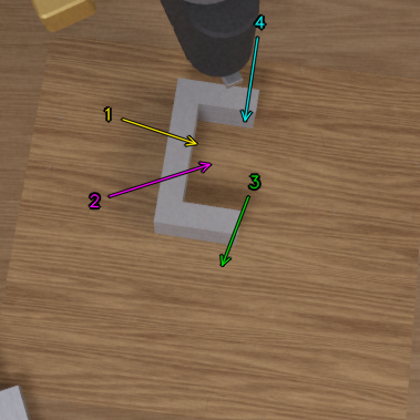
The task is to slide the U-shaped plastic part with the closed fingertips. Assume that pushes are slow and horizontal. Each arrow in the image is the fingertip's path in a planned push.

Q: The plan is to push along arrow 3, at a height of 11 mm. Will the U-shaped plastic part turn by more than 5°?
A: Yes
